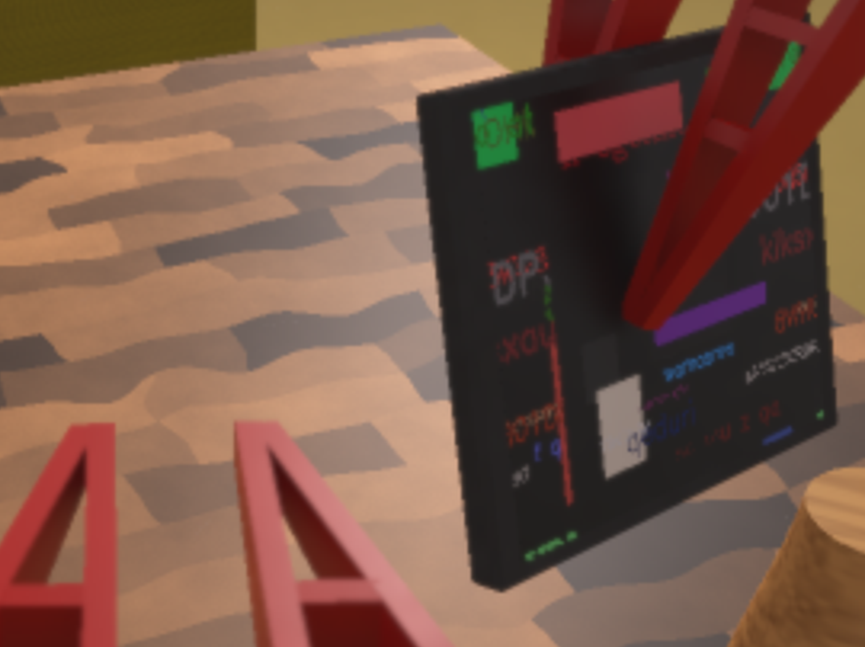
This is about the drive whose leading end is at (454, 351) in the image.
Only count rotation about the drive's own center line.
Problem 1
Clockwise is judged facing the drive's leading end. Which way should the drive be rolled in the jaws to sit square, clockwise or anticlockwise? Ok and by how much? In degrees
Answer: clockwise, 19 degrees

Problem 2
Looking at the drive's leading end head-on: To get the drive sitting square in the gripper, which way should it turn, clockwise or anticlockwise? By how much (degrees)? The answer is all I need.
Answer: clockwise, 19 degrees

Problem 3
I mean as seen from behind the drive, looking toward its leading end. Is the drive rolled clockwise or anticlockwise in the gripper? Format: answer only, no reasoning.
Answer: clockwise

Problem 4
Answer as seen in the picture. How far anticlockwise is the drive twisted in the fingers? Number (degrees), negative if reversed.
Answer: 19
